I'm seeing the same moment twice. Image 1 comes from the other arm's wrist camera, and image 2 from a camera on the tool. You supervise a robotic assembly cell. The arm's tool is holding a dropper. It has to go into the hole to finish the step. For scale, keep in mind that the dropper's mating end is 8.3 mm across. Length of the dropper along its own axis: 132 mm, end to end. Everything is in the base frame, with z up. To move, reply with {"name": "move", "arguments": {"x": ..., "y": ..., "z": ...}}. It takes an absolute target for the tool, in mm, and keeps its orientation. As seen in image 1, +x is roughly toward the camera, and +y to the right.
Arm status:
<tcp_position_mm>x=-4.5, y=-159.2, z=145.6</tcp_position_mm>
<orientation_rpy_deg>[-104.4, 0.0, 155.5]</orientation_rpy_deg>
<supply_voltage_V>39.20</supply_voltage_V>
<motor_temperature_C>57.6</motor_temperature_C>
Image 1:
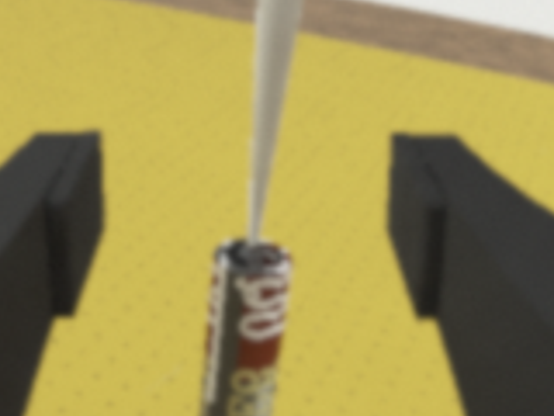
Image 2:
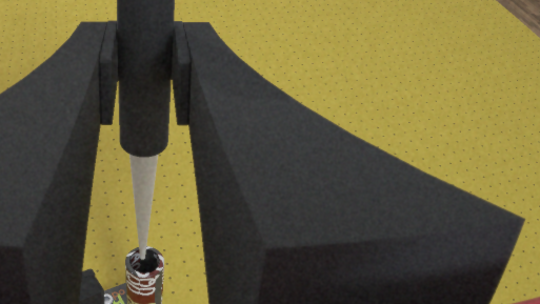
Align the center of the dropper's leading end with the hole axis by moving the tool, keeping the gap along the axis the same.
{"name": "move", "arguments": {"x": -5.2, "y": -158.9, "z": 145.6}}
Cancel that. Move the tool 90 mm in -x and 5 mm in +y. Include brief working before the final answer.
Now at x=-4.5, y=-159.2, z=145.6
Move by x=-90.0, y=5.0, z=0.0
x: -4.5 - 90.0 = -94.5
y: -159.2 + 5.0 = -154.2
z: 145.6 + 0.0 = 145.6
Answer: {"name": "move", "arguments": {"x": -94.5, "y": -154.2, "z": 145.6}}
